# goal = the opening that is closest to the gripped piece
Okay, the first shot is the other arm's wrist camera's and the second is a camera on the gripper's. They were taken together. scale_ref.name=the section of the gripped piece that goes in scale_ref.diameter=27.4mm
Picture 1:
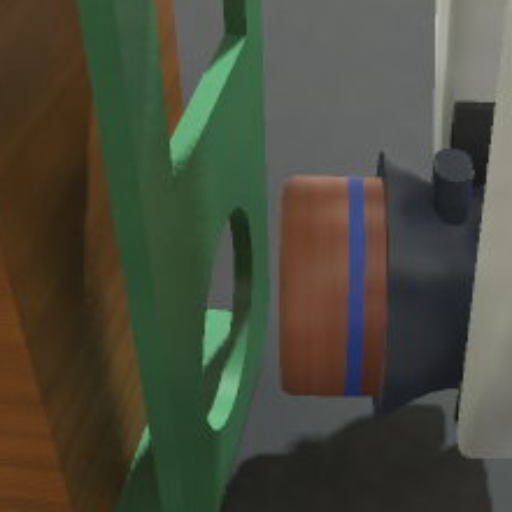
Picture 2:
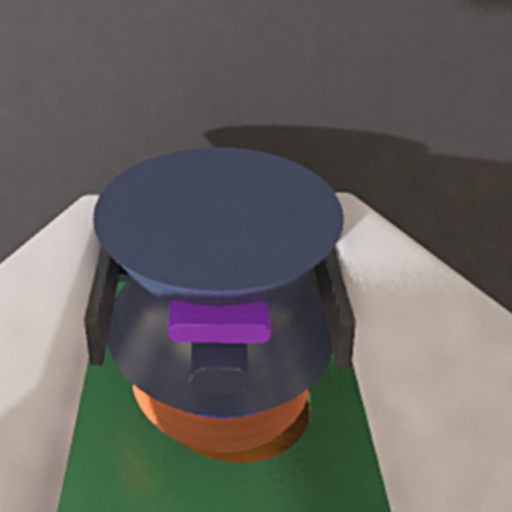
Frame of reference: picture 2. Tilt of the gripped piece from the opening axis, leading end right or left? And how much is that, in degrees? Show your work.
Leading end at [219, 377]
30 mm back along its center line: [216, 218]
If it were straight, that would be at [245, 219]
The difference has a component of 28.8 px left
At about 7.32 px/mm, that's 28.8 / 7.32 = 3.9 mm
Its tail end leans asin(3.9 / 30) = 7° that way, so its leading end points right
Answer: right, 7°
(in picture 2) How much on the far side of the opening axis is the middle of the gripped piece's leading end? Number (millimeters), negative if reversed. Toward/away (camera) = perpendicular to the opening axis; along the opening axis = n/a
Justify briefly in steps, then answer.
Picture 2: leading end at [219, 377], opening at [227, 384]
Picture 1: leading end at [283, 286], opening at [230, 319]
Let g be the gap along the axis, d the offset away from picture 2's camera, and s the offset to the right in picture 2
s ≈ -1.4 mm
In picture 2 it looks 0.8 mm out along the axis: 0.68 g + 0.74 d + 0.01 s = 0.8
In picture 1 it looks 6.1 mm out along the axis: 0.98 g + 0.1 d - 0.16 s = 6.1
Solving: g = 6.5 mm, d = -4.9 mm
Answer: -4.9
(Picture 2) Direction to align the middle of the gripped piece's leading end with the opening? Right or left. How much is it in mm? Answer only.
right, 1.4 mm
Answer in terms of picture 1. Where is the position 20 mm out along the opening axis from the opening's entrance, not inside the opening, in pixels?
[387, 336]
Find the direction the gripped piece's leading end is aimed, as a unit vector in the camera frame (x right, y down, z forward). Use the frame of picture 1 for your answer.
[-1.00, -0.01, -0.09]
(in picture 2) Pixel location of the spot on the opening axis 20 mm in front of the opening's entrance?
[243, 291]
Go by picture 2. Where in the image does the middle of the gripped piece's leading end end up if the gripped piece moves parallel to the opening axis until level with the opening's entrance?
[214, 406]
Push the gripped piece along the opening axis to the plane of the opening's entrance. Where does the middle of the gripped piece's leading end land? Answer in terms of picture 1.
[232, 280]
